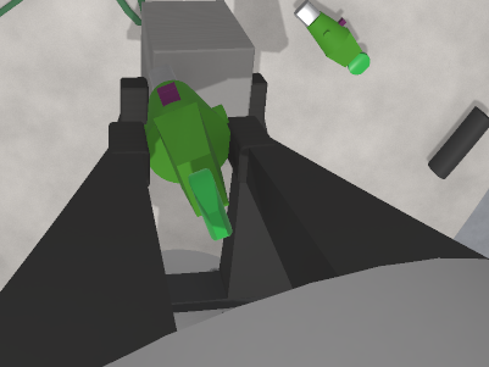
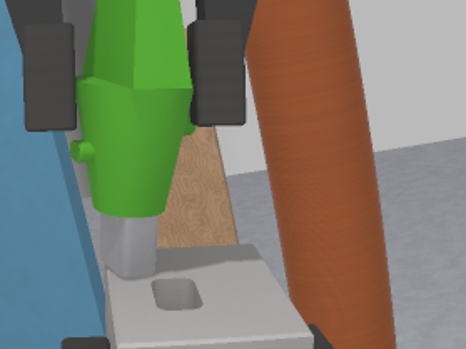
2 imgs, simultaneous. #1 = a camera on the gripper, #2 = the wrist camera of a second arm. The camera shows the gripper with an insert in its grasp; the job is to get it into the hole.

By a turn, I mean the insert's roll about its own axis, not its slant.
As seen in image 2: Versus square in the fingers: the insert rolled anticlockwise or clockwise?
anticlockwise
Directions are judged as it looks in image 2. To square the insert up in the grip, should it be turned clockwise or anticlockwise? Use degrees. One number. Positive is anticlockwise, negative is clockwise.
-20
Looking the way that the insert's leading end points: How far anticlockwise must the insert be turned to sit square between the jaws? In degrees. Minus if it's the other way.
-20
